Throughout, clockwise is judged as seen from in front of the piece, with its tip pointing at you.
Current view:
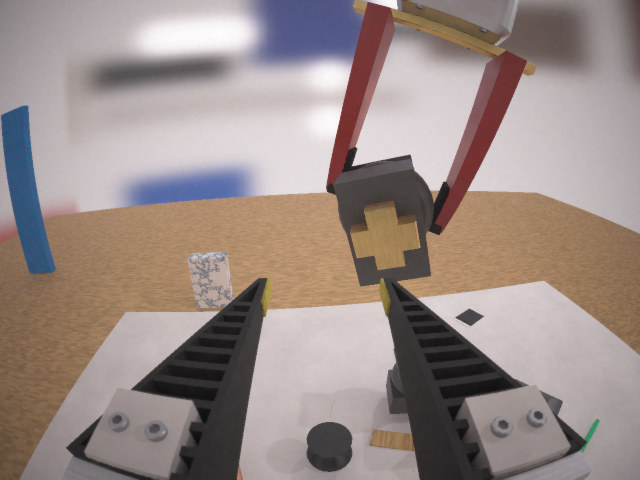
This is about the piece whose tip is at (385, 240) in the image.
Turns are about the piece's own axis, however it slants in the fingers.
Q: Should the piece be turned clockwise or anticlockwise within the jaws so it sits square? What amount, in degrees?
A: clockwise, 32°
